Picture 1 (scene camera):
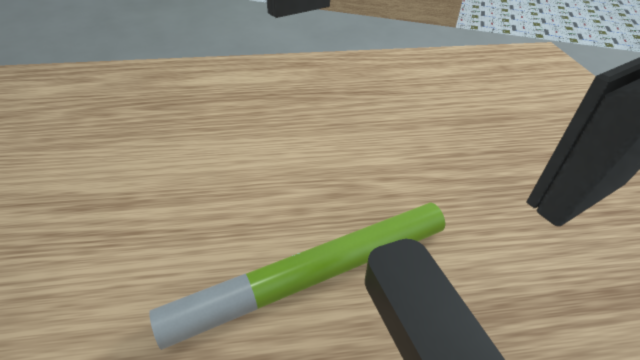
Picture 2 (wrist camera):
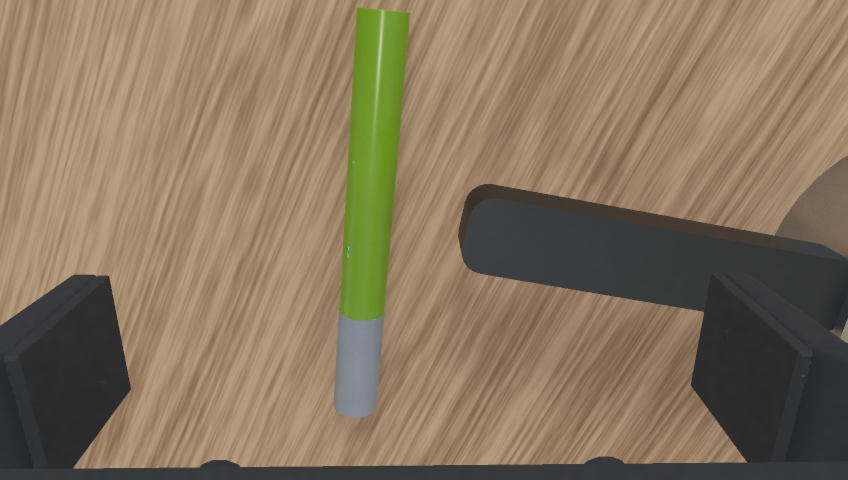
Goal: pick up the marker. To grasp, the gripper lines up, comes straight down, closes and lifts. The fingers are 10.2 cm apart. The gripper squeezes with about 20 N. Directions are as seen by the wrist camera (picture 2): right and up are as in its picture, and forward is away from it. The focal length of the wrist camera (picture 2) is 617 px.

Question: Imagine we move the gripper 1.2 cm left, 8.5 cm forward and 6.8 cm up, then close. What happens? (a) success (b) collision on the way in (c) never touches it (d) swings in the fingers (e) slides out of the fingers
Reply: a

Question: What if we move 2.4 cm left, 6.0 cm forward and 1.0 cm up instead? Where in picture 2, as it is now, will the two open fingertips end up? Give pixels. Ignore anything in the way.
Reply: (142, 262) and (516, 261)

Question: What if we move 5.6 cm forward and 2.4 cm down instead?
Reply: (224, 392) and (606, 390)

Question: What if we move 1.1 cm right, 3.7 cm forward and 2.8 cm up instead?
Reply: (246, 191) and (677, 191)

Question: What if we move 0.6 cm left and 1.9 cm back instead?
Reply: (12, 353) and (712, 349)
